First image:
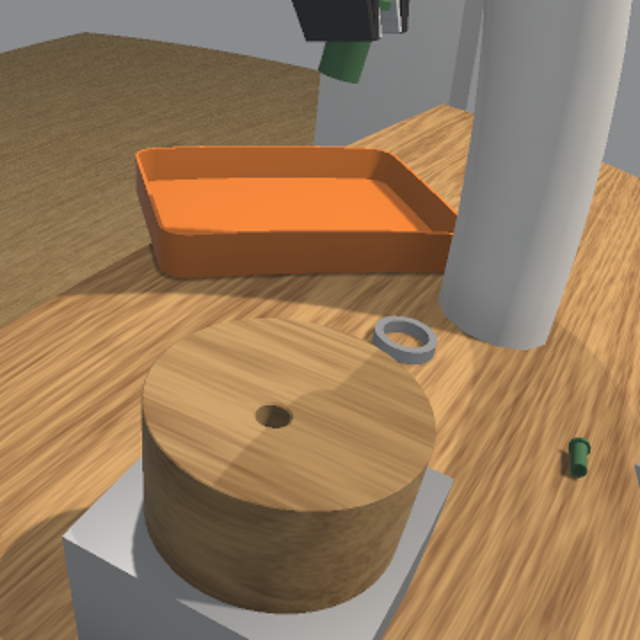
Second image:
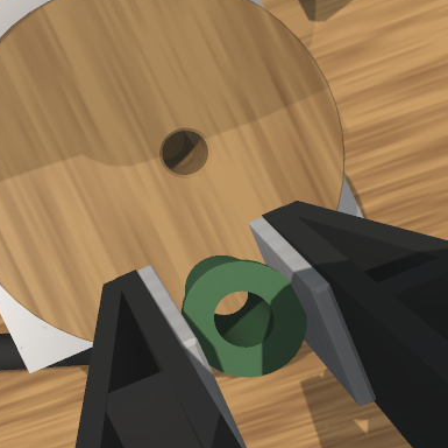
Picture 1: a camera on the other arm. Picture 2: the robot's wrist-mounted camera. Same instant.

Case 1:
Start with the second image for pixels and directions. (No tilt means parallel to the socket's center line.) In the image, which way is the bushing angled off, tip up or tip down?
Tip down

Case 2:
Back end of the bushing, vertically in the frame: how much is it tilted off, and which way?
7°, up

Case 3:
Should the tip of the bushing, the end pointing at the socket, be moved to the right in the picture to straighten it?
No

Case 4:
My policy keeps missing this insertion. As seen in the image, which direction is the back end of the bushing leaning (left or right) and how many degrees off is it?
Left, 8 degrees

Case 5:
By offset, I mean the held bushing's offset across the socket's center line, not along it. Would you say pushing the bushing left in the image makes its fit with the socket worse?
Yes

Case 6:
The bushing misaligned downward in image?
Yes

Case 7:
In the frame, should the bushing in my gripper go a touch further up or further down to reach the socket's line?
up

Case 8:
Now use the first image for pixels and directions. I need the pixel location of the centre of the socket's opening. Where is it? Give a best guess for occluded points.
[273, 414]

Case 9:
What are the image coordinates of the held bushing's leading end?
[338, 75]

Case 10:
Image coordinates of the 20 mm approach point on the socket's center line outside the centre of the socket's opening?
[281, 351]

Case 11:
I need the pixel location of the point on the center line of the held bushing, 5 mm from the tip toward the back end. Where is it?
[344, 54]

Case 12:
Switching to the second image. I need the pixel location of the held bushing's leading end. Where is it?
[222, 291]

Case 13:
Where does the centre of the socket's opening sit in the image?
[185, 153]

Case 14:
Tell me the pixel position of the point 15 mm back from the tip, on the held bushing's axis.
[238, 311]

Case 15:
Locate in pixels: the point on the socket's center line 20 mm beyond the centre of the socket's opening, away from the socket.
[208, 166]

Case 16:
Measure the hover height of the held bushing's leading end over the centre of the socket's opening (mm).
85.2 mm

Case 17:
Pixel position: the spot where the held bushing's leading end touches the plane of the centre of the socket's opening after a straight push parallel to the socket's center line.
[121, 182]

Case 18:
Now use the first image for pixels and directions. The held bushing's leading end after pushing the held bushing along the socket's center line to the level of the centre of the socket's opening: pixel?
[297, 386]
